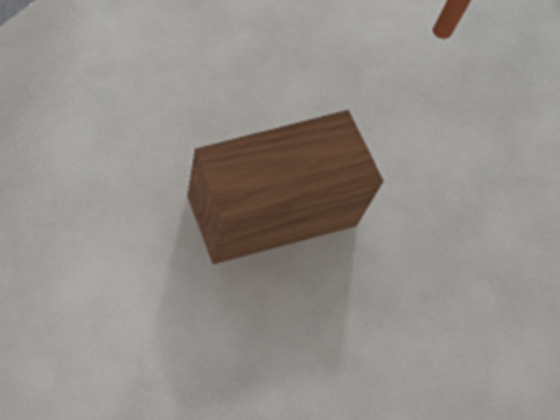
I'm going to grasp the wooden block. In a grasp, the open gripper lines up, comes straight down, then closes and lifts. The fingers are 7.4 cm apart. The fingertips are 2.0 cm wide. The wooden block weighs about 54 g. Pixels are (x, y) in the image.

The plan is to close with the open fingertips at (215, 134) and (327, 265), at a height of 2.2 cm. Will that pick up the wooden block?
Yes.
